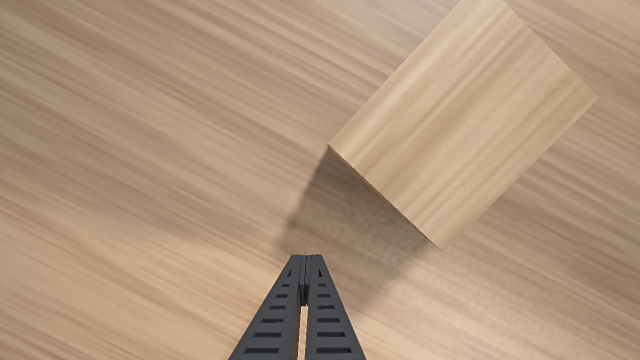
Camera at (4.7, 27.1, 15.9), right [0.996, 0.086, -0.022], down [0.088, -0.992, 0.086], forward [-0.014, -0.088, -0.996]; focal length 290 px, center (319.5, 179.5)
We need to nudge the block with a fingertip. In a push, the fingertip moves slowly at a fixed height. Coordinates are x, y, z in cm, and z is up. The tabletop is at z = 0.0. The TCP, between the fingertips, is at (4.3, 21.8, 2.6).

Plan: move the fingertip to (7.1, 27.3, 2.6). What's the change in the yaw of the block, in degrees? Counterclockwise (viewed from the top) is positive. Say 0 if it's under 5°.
-6

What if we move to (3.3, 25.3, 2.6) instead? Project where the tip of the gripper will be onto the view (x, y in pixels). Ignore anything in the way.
(292, 189)
